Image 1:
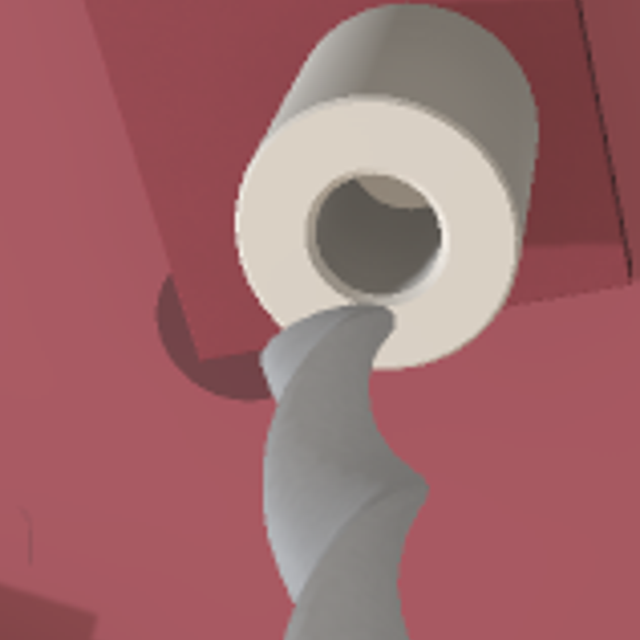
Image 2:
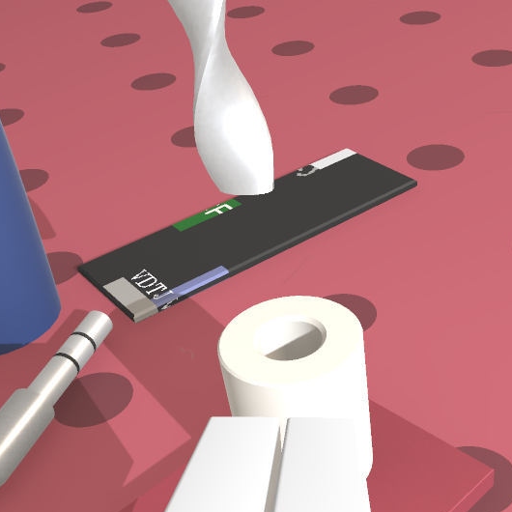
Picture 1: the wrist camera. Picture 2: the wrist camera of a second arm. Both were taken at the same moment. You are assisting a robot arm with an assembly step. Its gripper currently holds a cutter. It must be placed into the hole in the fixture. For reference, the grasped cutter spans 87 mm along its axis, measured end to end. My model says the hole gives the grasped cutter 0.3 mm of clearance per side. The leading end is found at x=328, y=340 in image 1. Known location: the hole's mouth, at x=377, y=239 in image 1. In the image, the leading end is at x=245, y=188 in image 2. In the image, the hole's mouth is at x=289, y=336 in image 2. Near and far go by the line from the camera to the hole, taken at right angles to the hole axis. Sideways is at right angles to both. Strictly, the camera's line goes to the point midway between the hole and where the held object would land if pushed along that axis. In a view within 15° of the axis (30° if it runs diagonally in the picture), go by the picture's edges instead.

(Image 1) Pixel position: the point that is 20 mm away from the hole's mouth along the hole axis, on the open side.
x=343, y=337

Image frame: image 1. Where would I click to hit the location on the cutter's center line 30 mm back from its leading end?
x=353, y=556

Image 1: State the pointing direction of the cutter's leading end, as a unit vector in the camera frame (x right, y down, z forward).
[-0.15, -0.52, 0.84]

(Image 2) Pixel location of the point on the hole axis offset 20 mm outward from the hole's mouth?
x=273, y=229

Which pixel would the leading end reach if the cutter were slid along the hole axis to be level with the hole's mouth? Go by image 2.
x=272, y=344

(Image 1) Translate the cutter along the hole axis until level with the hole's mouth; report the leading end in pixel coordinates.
x=377, y=202

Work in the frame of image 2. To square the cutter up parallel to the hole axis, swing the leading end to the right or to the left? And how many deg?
Left, 5°

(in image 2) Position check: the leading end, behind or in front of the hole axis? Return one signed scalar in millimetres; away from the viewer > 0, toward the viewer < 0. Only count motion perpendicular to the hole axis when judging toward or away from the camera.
-1.2

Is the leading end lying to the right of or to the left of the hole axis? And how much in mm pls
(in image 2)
Left, 2.9 mm

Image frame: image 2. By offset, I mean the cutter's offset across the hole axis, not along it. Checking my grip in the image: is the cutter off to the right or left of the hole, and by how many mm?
Left, 2.9 mm

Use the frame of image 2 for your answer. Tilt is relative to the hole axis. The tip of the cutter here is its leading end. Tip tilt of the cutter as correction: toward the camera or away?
As correction, the tip should be tilted 10° away from the camera.

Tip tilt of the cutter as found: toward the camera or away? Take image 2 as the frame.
As found, the tip is tilted 10° toward the camera.
